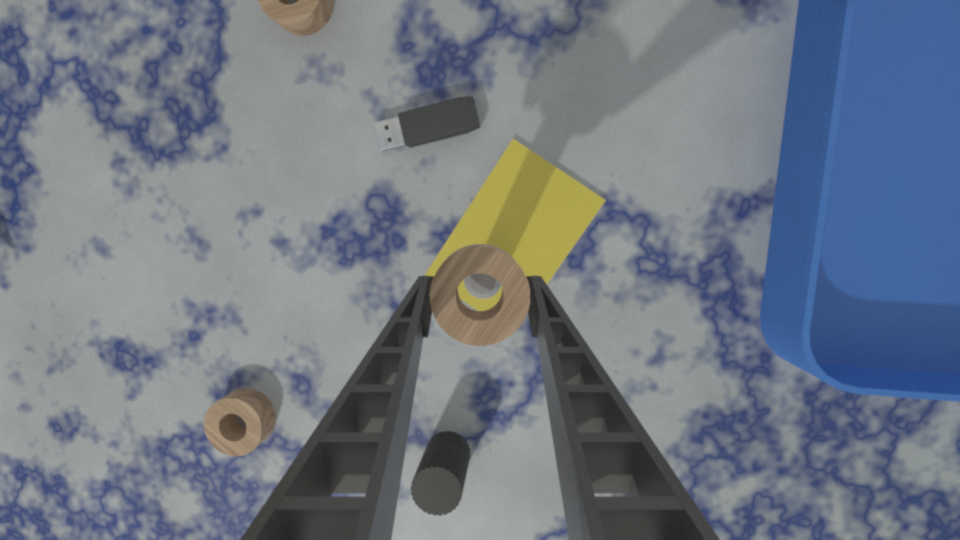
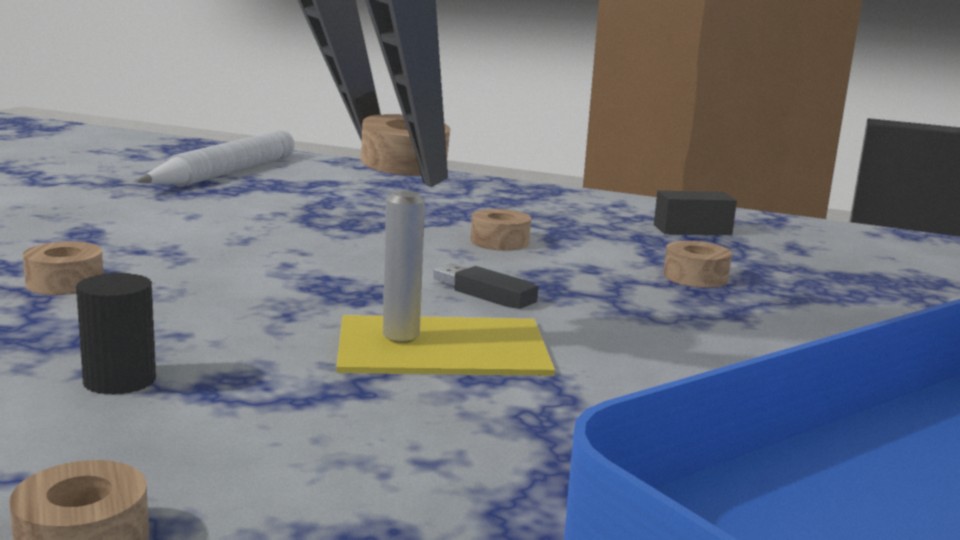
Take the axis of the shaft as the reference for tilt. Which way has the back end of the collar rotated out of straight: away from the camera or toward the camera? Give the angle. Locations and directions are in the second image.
Toward the camera, 4°
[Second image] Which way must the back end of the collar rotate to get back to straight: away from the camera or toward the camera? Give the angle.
Away from the camera, 4°
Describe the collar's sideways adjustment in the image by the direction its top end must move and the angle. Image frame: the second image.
Left, 3°
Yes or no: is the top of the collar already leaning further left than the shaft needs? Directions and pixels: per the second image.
no
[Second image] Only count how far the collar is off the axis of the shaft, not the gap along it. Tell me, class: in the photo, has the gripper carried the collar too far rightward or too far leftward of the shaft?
It has carried it too far leftward.
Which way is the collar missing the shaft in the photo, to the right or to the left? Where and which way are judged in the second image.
It's missing it to the left.
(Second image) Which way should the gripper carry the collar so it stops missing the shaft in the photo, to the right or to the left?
It should carry it to the right.
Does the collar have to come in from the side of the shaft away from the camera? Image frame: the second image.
No
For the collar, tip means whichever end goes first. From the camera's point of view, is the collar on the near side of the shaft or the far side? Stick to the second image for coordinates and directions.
The near side.
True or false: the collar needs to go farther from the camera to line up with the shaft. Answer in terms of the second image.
True
